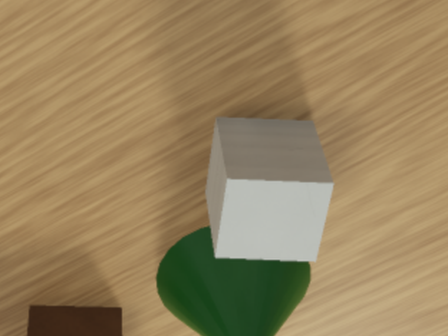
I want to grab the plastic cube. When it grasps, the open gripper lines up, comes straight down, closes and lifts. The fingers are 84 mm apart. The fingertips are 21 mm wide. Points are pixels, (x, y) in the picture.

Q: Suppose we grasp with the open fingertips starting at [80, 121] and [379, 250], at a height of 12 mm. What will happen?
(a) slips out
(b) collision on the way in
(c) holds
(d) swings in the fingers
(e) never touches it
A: c
